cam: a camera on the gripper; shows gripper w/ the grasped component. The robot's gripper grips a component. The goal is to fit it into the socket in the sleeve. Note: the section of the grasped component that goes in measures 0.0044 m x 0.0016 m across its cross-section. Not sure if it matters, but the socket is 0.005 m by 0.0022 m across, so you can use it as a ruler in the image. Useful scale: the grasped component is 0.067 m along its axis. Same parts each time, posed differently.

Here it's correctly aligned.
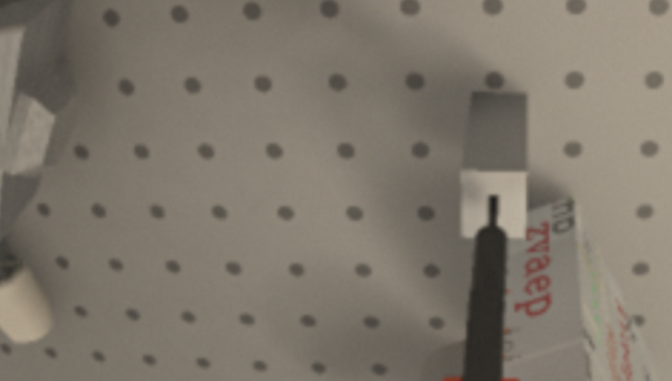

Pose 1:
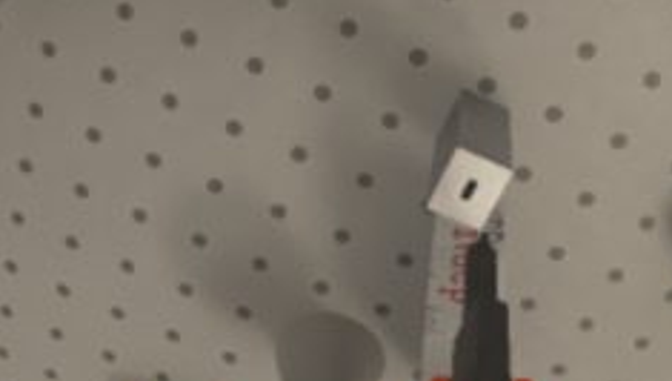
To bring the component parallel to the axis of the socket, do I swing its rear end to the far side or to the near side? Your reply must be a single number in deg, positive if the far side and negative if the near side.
1
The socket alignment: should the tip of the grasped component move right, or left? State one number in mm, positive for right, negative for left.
-2

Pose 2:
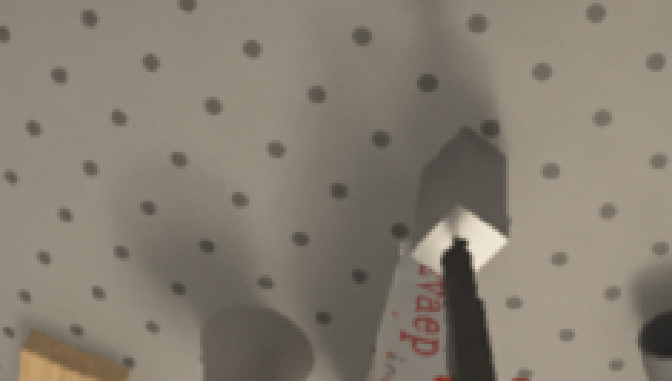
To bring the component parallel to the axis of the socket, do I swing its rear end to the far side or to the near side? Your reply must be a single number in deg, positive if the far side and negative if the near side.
6
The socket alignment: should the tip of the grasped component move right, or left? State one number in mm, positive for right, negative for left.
1
